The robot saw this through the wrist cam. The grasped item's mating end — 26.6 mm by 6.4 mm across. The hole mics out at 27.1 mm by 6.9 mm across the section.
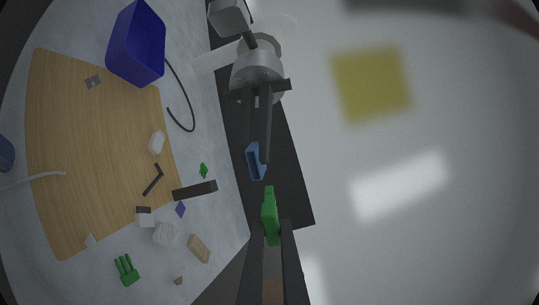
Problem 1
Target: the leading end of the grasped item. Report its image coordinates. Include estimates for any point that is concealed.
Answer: (271, 197)

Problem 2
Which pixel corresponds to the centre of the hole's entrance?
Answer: (253, 166)

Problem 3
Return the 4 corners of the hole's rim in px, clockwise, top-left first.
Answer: (246, 152), (253, 151), (260, 179), (253, 179)

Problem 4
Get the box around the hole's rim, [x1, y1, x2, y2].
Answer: [246, 151, 260, 179]

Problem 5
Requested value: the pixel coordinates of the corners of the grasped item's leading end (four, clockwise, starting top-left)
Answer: (264, 186), (272, 185), (277, 208), (269, 209)

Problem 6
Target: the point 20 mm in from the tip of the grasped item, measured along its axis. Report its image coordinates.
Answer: (271, 213)

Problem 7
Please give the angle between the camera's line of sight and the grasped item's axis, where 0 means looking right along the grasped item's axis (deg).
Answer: 36

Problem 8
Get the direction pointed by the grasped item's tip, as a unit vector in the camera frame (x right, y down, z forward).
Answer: [0.00, -0.38, 0.93]

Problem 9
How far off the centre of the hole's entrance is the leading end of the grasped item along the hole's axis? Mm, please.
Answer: 19.4 mm

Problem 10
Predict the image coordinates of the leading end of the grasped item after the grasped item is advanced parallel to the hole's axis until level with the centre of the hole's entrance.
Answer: (274, 186)

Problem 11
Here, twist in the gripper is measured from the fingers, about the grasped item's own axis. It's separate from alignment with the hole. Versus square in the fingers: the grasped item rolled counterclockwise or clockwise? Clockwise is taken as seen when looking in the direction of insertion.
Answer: counterclockwise

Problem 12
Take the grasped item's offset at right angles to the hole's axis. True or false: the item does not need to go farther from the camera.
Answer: True

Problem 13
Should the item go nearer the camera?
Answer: Yes

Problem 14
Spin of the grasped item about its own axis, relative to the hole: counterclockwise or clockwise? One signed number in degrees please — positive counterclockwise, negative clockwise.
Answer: -1

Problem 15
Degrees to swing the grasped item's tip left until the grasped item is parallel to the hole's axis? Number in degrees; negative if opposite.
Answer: -9

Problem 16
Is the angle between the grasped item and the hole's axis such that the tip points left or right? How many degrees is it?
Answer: 9° left
